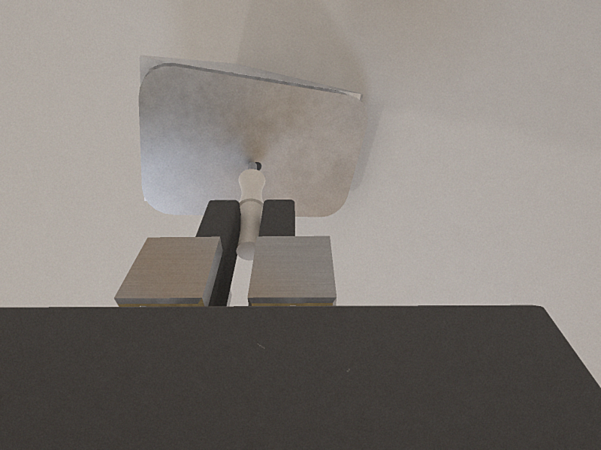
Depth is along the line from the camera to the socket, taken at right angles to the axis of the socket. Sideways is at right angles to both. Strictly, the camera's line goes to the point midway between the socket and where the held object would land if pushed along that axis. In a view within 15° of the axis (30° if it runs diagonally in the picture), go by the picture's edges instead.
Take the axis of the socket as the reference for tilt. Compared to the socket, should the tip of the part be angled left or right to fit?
Left.

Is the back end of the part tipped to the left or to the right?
left

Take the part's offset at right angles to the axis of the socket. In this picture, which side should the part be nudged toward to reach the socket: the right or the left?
It should be nudged toward the right.

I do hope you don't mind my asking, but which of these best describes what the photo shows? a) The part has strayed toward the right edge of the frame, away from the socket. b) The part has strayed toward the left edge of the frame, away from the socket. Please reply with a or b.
b

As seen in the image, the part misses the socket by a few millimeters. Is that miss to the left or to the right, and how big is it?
To the left, 2 mm

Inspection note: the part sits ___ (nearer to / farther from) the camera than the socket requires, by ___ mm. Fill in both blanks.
Nearer to, 3 mm

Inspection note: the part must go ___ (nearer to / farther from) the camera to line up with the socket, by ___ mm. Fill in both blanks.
Farther from, 3 mm

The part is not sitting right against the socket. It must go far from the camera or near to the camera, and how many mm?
Far from the camera, by 3 mm.

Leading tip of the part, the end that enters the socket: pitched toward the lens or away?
Toward the lens

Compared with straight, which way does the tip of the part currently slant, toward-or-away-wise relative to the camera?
Toward the camera
